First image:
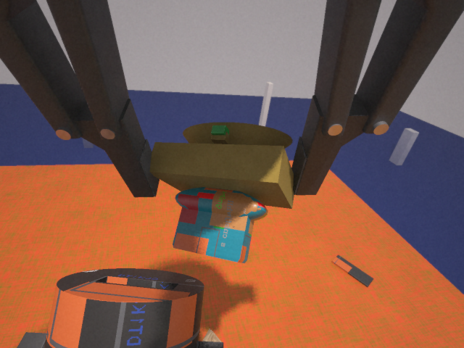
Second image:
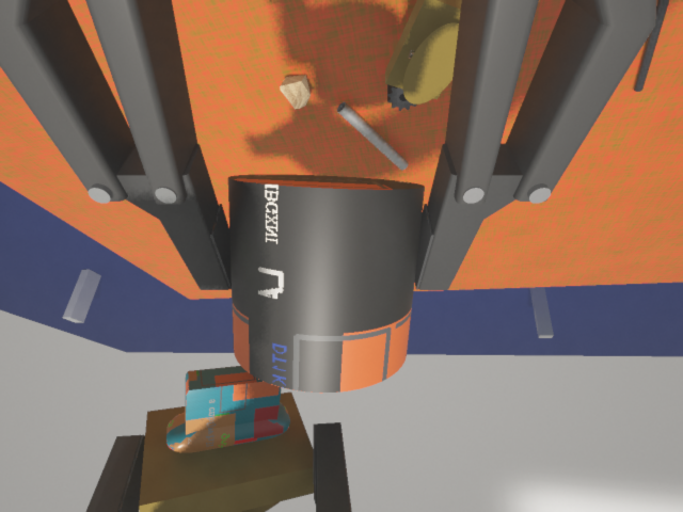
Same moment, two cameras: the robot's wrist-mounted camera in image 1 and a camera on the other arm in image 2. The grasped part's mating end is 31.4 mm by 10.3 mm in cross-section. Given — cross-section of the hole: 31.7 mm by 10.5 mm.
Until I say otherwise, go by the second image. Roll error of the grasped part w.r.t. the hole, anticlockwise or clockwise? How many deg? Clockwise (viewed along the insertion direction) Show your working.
Across its tip, its midline runs from (188, 380) to (276, 370)
Matched to the hole, that would run from (190, 370) to (277, 380)
So it's rolled about 20° clockwise
Answer: clockwise, 20°
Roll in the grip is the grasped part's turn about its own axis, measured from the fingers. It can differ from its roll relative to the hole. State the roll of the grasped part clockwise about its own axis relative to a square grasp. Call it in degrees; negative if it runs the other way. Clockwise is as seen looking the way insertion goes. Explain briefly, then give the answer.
Across its tip, its midline runs from (188, 380) to (276, 370)
Square in the fingers, that would run from (190, 370) to (277, 380)
So it's rolled about 20° clockwise
Answer: 20
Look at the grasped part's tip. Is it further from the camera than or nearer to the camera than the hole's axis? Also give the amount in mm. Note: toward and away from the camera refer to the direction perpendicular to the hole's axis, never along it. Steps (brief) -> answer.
The second image: tip at (234, 375), hole at (316, 344)
The first image: tip at (208, 255), hole at (138, 282)
Let g be the gap along the axis, d the offset away from the second image's camera, and s the offset to the right in the second image
s ≈ -27.4 mm
In the second image it looks 11.0 mm out along the axis: 0.88 g - 0.47 d - 0.06 s = 11.0
In the first image it looks 11.4 mm out along the axis: 0.98 g + 0.2 d + 0.1 s = 11.4
Solving: g = 13.4 mm, d = 5.1 mm
Answer: further, 5.1 mm
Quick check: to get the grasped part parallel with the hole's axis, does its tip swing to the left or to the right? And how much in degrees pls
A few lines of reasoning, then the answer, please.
Tip at (234, 375)
50 mm back along its center line: (227, 477)
If it were straight, that would be at (238, 490)
The difference has a component of 12.5 px to the left
At about 2.66 px/mm, that's 12.5 / 2.66 = 4.7 mm
Its rear end leans asin(4.7 / 50) = 5° that way, so its tip points to the right
Answer: left, 5°
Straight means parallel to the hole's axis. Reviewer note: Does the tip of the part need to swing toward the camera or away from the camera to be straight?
The tip needs to swing 7° away from the camera.
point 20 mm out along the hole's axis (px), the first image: (145, 233)
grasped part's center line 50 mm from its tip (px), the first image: (231, 149)
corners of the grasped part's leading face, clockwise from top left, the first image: (173, 248), (184, 250), (244, 263), (237, 262)
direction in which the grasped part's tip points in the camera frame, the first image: [-0.20, 0.94, -0.27]
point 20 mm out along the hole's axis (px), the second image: (314, 396)
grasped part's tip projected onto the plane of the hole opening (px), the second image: (233, 340)
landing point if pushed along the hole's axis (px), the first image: (205, 288)
